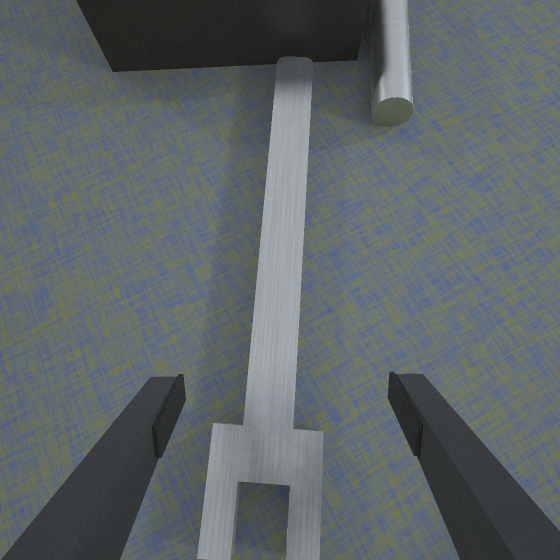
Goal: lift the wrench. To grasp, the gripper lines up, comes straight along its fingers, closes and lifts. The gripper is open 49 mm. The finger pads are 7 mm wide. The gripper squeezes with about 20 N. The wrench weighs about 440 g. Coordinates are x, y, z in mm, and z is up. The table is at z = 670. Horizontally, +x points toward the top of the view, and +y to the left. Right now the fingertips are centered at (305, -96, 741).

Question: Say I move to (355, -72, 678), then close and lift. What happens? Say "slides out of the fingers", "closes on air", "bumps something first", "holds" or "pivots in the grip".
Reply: bumps something first

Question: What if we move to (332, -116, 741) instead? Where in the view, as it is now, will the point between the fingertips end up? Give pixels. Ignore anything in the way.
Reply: (360, 281)

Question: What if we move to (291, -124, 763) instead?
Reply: (444, 459)

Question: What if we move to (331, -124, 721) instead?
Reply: (374, 304)

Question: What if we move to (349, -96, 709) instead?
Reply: (285, 264)
